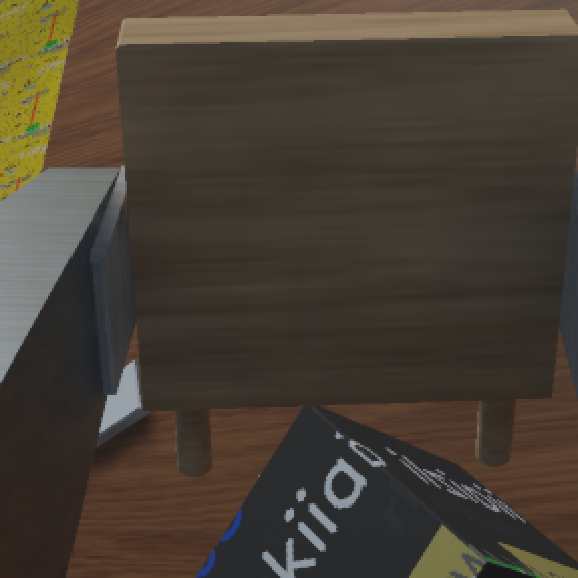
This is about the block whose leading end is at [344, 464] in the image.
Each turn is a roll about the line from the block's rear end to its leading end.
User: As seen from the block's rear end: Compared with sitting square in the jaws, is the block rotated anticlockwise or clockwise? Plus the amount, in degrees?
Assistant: 5° anticlockwise

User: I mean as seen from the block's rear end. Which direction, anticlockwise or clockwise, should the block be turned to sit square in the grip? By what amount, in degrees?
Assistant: 5° clockwise

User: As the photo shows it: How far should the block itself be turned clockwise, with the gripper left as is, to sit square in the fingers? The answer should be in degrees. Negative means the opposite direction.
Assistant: 5
